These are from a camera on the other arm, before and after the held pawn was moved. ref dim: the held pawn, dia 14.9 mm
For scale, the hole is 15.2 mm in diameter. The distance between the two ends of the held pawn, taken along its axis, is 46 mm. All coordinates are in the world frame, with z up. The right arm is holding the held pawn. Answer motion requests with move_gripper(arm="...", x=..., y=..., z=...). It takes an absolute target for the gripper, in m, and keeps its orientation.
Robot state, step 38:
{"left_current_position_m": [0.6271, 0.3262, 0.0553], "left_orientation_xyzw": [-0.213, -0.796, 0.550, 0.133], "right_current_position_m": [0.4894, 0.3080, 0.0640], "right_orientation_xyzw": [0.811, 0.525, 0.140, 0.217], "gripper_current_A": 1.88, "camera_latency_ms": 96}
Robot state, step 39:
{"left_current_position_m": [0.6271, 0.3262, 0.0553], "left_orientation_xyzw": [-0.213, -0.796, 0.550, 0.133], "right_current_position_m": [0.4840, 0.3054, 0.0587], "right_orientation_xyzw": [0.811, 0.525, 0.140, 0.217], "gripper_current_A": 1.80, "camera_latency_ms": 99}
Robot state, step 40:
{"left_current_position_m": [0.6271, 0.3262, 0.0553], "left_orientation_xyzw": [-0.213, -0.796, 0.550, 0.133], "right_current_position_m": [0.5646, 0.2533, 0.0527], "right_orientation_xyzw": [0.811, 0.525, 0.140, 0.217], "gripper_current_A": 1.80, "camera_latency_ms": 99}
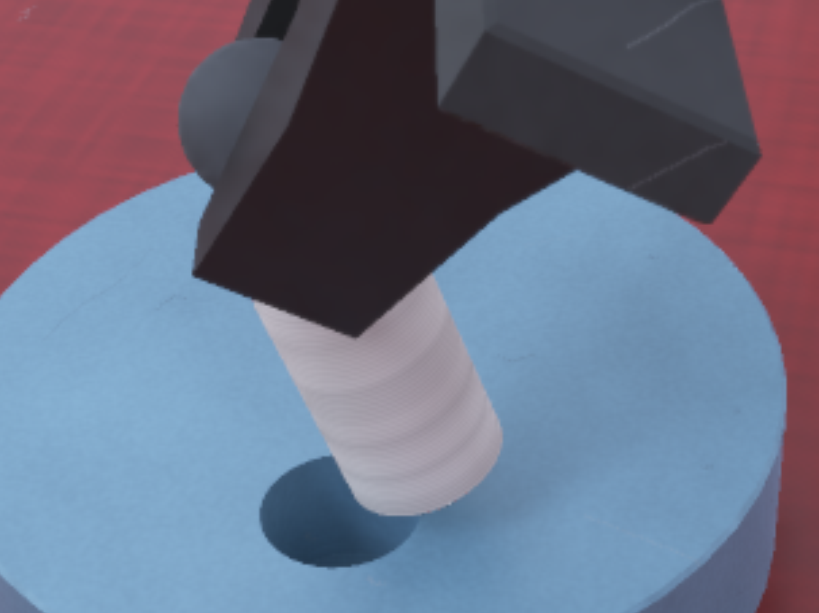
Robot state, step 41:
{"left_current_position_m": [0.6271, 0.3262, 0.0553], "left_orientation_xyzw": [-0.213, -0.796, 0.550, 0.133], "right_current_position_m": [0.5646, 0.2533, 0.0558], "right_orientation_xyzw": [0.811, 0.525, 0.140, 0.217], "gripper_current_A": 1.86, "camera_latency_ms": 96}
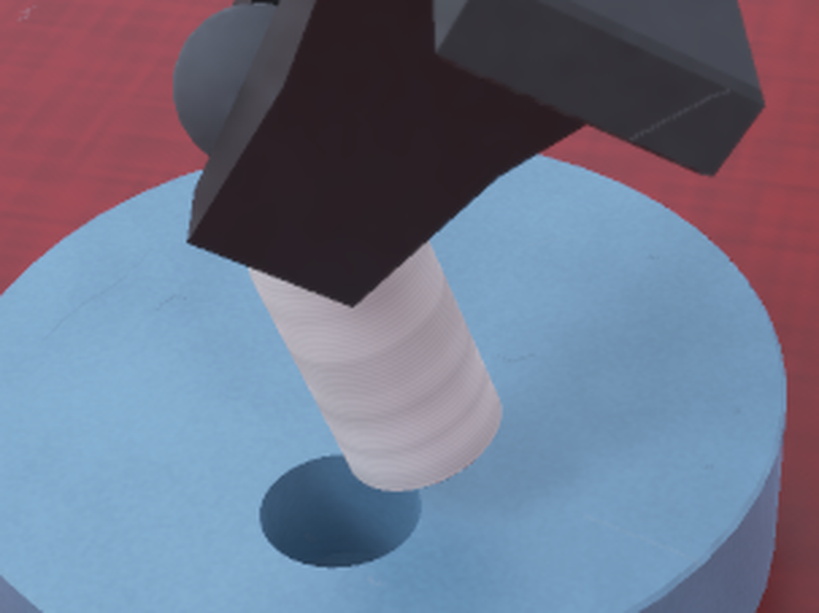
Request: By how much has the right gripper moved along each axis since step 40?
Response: [0.0000, 0.0000, 0.0031]

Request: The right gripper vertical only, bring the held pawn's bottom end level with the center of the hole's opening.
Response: move_gripper(arm="right", x=0.5646, y=0.2533, z=0.0472)

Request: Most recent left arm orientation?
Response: [-0.213, -0.796, 0.550, 0.133]
